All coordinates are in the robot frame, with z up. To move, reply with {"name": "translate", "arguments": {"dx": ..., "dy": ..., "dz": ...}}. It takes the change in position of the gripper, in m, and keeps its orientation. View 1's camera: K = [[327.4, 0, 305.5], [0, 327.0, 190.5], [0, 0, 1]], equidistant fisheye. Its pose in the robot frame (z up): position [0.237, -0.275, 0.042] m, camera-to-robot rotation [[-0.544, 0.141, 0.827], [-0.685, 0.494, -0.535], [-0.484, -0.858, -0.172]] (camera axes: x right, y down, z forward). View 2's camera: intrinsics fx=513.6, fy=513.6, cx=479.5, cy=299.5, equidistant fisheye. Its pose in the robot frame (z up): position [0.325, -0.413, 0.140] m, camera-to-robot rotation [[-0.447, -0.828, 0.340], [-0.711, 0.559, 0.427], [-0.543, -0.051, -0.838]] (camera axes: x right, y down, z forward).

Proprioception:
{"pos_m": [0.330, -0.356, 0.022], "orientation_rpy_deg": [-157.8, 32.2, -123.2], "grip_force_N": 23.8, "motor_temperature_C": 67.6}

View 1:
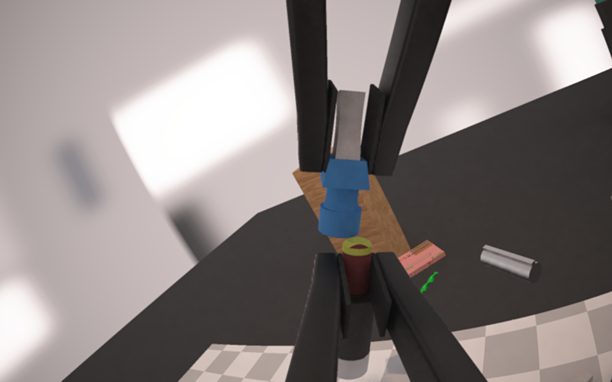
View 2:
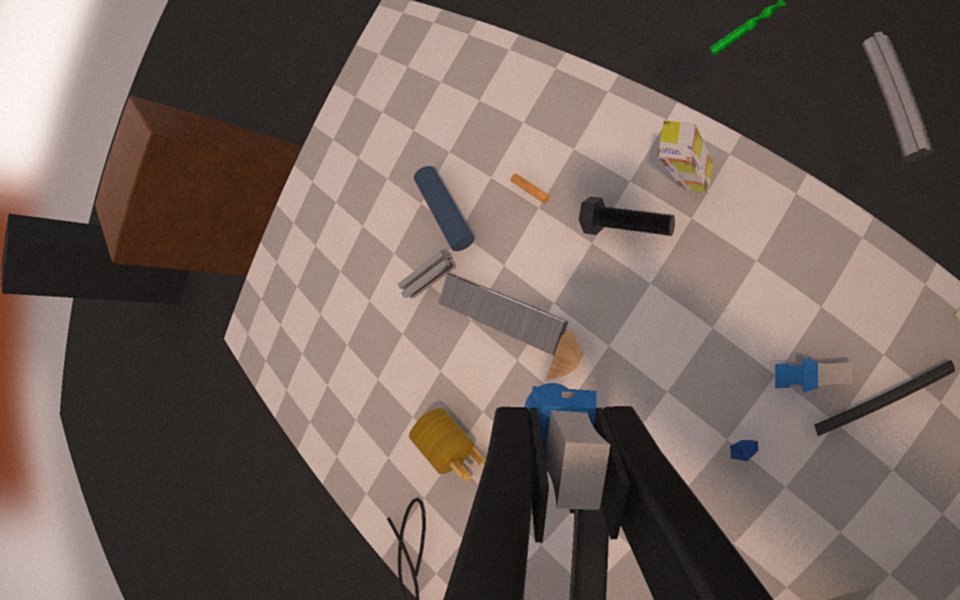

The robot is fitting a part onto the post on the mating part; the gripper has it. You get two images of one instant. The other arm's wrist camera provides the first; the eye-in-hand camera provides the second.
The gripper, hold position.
{"name": "translate", "arguments": {"dx": 0.000, "dy": 0.000, "dz": 0.000}}

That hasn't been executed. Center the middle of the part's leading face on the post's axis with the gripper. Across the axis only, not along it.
{"name": "translate", "arguments": {"dx": -0.011, "dy": 0.002, "dz": -0.003}}
